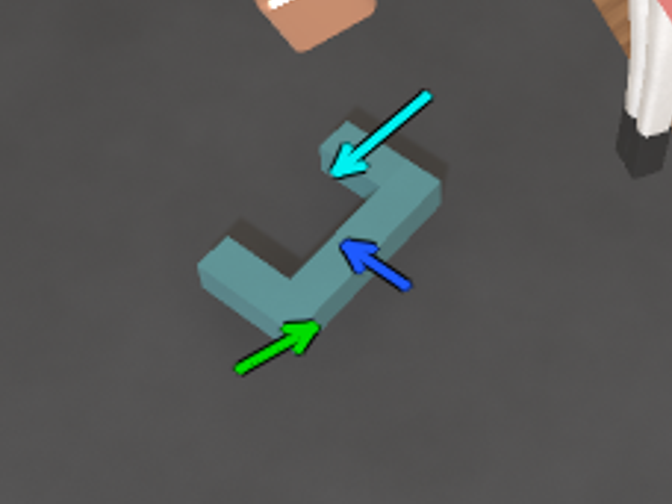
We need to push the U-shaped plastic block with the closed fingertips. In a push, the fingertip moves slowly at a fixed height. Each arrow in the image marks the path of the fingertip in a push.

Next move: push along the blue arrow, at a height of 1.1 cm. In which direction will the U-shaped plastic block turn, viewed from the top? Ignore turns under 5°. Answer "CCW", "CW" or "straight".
straight
